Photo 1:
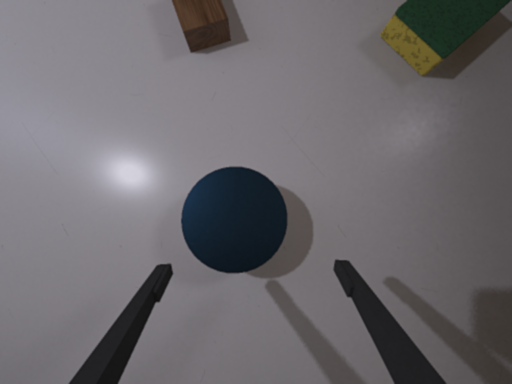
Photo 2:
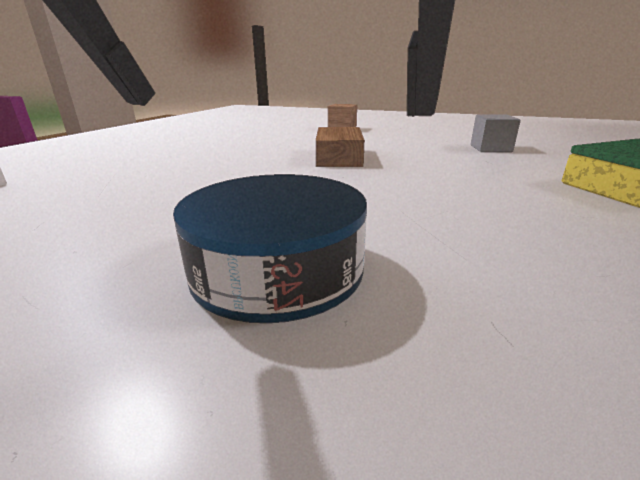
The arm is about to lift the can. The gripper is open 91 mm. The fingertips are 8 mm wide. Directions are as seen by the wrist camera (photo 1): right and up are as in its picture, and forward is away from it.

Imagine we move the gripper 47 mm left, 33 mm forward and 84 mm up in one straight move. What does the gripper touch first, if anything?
Nothing

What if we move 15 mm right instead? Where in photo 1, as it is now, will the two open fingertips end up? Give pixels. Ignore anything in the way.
[199, 268] and [360, 264]

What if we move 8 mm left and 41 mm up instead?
[158, 195] and [320, 192]
